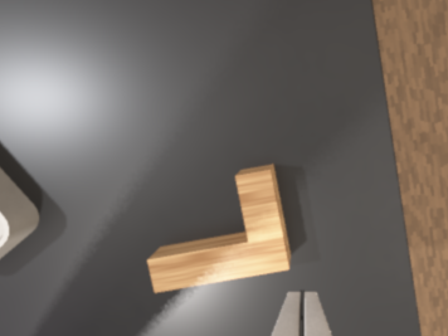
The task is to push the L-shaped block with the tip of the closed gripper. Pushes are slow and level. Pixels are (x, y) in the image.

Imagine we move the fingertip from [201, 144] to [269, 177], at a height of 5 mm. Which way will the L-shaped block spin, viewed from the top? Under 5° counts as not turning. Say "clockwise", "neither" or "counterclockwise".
clockwise
